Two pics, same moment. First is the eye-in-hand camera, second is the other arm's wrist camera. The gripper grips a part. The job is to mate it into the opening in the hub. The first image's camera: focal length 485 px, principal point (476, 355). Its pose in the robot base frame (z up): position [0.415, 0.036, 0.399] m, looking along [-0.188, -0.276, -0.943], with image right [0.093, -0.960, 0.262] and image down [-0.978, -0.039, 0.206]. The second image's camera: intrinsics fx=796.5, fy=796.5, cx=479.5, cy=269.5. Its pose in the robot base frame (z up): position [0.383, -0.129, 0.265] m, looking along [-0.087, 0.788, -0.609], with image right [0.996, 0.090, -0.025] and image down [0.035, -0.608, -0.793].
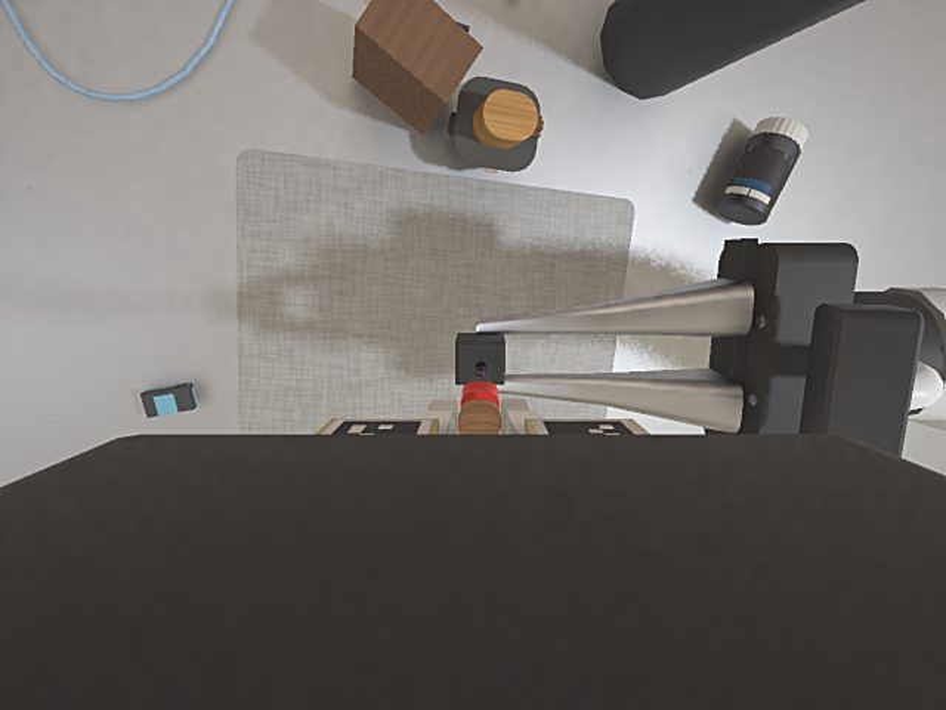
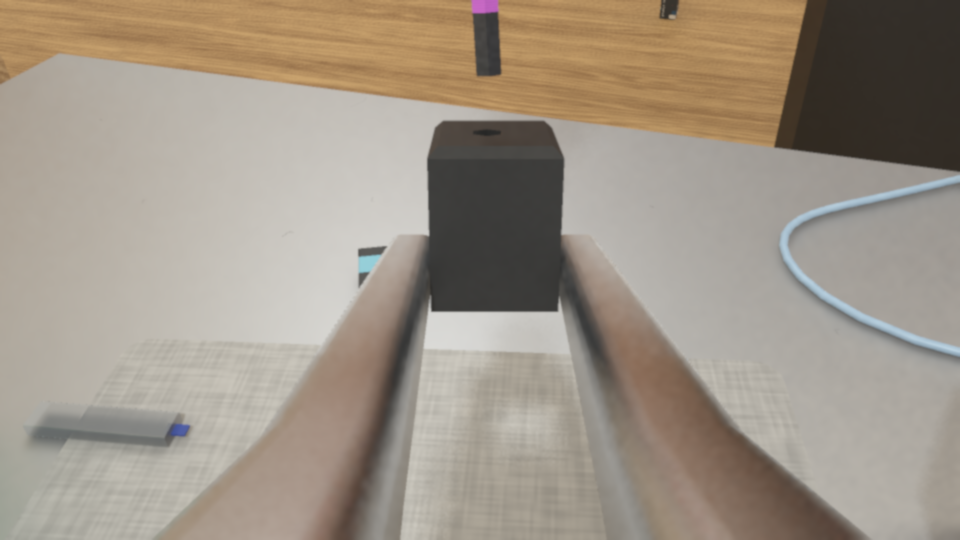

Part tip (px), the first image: (480, 370)
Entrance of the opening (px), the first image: (480, 366)
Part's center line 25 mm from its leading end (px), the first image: (480, 389)
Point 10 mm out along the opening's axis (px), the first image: (480, 371)
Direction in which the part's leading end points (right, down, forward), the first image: [0.02, -0.25, 0.97]
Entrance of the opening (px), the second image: (487, 132)
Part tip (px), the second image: (489, 74)
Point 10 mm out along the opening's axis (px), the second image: (487, 64)
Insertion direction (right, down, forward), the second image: [0.00, 0.93, 0.37]
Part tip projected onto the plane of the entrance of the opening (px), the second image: (488, 132)
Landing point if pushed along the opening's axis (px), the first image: (480, 365)
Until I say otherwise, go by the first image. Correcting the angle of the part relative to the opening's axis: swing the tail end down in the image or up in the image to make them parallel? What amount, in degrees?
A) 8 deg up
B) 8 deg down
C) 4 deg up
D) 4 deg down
C
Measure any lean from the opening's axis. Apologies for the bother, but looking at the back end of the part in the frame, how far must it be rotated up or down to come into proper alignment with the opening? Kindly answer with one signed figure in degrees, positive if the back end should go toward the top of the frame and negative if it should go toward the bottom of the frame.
+4°
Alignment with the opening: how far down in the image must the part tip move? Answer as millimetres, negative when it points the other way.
0.3
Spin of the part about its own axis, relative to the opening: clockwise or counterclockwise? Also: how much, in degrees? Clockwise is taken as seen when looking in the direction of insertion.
Hard to tell from this view: somewhere between 17 deg clockwise and 18 deg counterclockwise. I'd look again from closer, or from another side.
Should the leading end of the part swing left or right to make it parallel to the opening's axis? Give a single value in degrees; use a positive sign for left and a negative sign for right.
0
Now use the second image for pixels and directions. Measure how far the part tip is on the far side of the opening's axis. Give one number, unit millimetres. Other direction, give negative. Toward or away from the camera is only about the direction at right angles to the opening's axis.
0.0
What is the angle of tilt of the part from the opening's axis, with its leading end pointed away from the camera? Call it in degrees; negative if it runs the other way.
0
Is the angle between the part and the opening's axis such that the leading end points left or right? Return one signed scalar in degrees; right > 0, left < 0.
4
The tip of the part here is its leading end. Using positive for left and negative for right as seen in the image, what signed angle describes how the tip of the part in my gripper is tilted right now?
-4°
